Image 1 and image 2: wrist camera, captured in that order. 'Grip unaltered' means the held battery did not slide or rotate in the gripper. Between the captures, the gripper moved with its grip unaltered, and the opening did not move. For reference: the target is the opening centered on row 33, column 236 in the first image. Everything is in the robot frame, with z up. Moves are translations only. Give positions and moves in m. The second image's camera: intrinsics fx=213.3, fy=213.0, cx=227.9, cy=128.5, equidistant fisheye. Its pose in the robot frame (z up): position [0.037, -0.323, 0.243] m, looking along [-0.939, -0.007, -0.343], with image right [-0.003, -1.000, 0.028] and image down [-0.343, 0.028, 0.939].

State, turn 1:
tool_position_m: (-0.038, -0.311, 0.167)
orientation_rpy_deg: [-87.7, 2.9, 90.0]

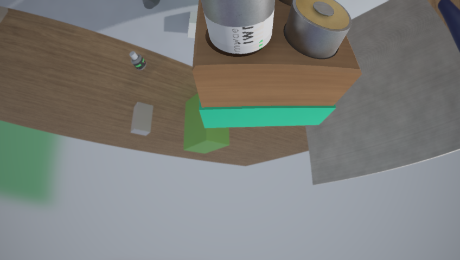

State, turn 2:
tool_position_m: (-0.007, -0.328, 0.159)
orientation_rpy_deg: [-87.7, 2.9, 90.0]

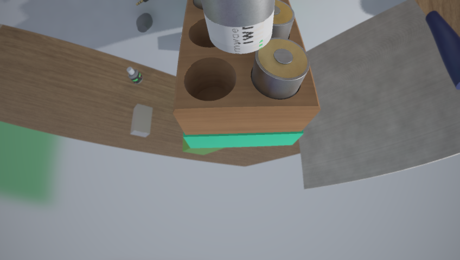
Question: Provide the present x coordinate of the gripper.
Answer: -0.007

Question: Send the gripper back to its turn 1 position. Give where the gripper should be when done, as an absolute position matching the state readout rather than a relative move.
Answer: (-0.038, -0.311, 0.167)

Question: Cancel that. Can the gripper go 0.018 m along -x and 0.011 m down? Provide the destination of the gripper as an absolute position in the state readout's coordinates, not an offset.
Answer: (-0.025, -0.328, 0.148)
